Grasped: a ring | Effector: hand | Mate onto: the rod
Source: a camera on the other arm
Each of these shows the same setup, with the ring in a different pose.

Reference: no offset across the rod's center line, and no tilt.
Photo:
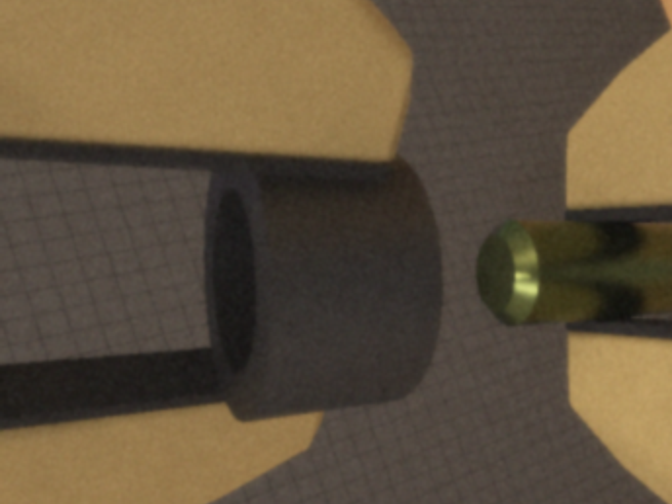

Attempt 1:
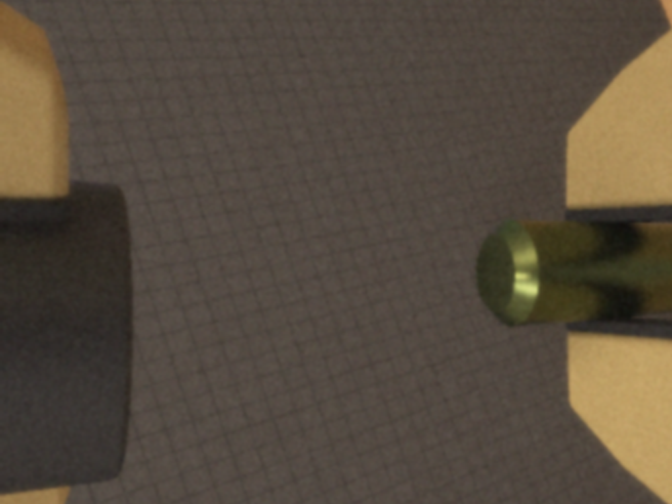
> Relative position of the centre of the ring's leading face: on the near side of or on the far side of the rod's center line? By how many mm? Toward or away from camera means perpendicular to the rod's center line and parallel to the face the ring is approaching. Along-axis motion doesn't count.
3.0 mm to the far side
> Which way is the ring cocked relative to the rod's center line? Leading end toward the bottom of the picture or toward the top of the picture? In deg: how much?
3 degrees down

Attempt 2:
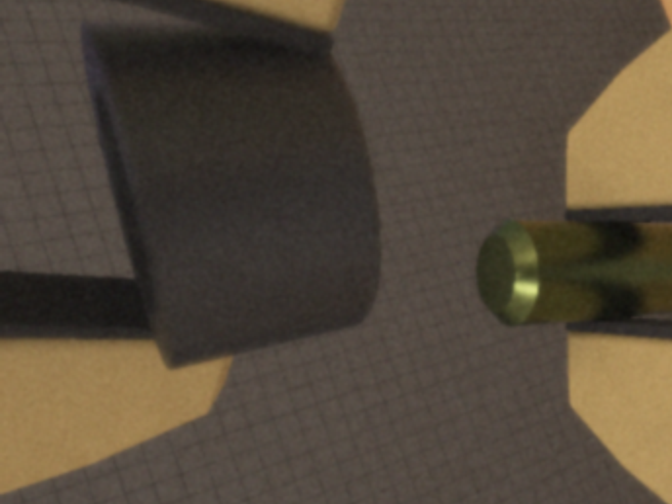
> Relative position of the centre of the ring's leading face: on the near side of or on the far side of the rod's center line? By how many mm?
5.3 mm to the near side
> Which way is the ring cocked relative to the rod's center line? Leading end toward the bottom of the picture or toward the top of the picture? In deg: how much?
10 degrees up
